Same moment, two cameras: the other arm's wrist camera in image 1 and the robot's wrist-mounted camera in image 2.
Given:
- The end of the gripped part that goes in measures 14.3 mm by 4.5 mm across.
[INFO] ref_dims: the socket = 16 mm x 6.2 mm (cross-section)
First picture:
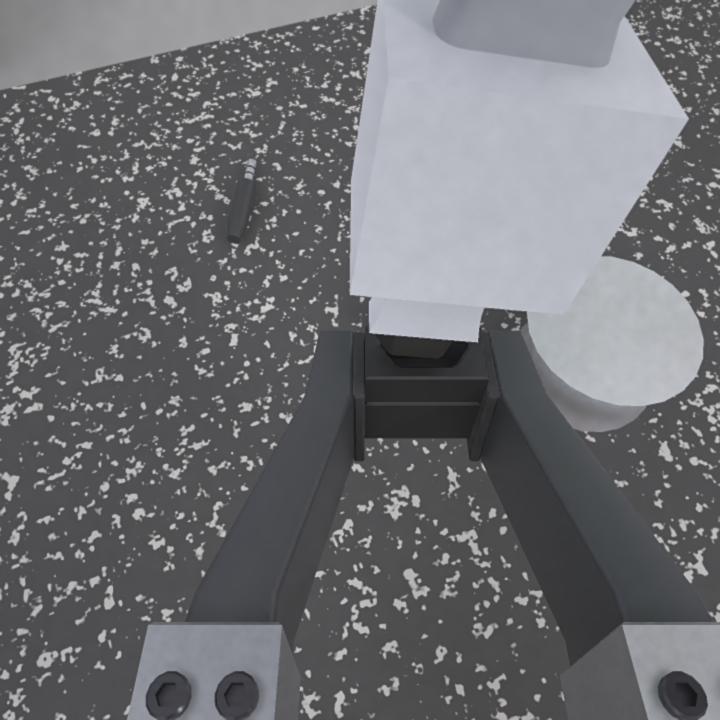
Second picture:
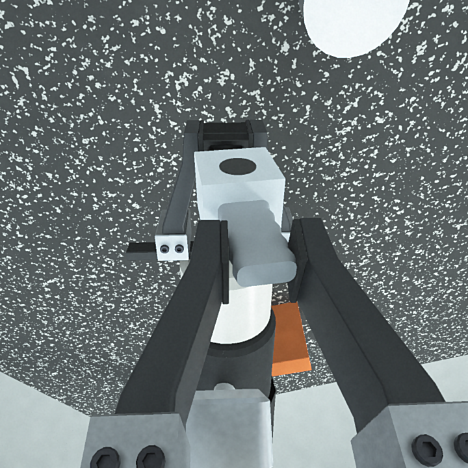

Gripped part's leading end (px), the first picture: (414, 347)
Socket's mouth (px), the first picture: (425, 350)
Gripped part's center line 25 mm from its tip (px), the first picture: (451, 240)
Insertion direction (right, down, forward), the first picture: [0.00, 0.57, 0.82]
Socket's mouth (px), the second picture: (226, 152)
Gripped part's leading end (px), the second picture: (221, 153)
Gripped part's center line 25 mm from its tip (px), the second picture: (230, 177)
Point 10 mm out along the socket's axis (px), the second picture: (226, 161)
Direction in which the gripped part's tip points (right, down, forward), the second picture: [-0.18, -0.57, 0.80]
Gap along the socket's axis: 1 mm
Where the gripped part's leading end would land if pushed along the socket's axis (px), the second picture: (221, 152)
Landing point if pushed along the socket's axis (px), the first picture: (413, 350)

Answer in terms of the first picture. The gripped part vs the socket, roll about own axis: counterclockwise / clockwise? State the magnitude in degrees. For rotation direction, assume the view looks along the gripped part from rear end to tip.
0°

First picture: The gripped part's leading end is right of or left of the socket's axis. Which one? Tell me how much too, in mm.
2 mm left

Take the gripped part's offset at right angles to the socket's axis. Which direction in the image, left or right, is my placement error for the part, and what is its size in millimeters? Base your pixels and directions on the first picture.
Left, 2 mm

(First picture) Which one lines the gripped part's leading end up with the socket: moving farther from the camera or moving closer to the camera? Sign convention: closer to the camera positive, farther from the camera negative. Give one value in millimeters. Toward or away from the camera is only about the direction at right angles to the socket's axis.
0

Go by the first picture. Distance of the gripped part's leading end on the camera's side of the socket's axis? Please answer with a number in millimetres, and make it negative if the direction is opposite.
0

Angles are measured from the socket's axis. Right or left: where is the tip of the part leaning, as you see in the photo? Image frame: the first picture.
left

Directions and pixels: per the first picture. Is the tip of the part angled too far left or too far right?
Too far left

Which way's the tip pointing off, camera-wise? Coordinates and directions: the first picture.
Toward the camera.

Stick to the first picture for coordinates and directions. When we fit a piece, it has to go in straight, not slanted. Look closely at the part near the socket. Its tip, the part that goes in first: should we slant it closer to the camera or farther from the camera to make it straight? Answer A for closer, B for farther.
B

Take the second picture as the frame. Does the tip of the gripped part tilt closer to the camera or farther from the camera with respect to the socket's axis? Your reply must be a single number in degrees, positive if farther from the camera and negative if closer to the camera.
1

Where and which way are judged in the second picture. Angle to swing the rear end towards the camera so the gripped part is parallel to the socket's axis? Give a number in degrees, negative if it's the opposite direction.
-1

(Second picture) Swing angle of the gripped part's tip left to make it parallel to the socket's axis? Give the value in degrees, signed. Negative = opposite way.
-8

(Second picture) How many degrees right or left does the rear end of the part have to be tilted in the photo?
8° left.
